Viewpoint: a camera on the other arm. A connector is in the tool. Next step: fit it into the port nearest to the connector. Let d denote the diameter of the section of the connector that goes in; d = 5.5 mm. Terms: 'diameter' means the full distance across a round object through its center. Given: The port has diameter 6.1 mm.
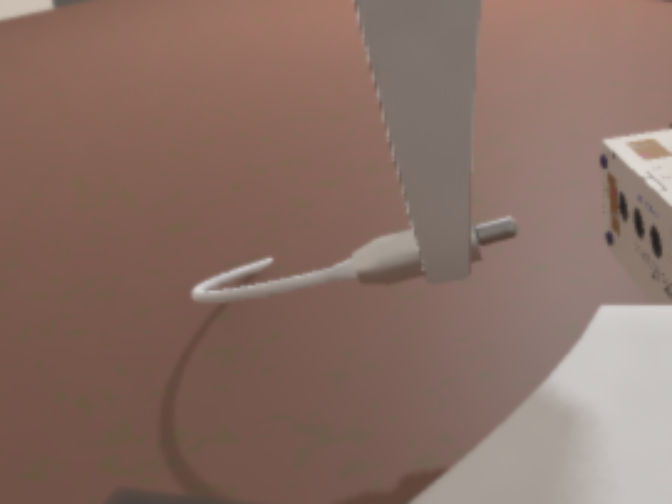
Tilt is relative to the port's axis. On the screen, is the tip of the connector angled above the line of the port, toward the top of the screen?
Yes
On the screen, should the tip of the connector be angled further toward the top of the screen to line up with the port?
No
